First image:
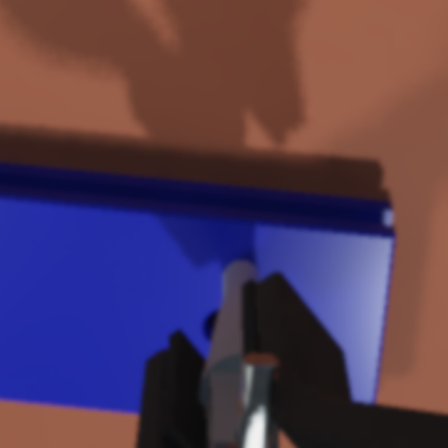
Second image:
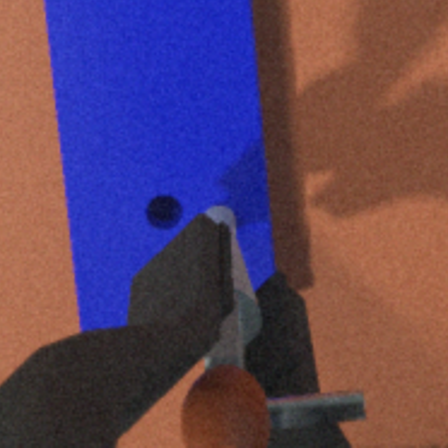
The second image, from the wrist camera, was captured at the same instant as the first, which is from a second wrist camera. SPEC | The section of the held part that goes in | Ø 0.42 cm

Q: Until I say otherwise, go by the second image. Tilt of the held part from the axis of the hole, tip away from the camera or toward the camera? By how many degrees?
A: toward, 4.4°

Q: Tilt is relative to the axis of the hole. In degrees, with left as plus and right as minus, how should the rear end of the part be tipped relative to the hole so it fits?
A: +2.0°

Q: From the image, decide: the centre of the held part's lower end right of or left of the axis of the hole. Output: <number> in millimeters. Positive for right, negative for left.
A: 7.1

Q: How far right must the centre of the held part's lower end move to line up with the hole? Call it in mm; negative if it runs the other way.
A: -7.1

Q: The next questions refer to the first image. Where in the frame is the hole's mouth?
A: (223, 328)

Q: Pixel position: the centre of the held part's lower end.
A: (240, 276)

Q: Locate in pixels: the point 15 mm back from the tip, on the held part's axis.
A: (242, 350)

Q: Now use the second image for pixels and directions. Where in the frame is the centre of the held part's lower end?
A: (218, 219)

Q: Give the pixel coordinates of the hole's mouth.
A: (164, 212)

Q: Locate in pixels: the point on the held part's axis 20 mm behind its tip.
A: (221, 310)

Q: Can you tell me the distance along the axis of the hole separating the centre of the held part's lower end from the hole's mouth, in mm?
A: 0.3 mm

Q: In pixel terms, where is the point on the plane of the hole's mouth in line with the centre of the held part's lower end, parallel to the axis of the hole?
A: (218, 218)

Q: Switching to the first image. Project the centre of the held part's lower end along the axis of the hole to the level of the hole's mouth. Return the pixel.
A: (241, 275)
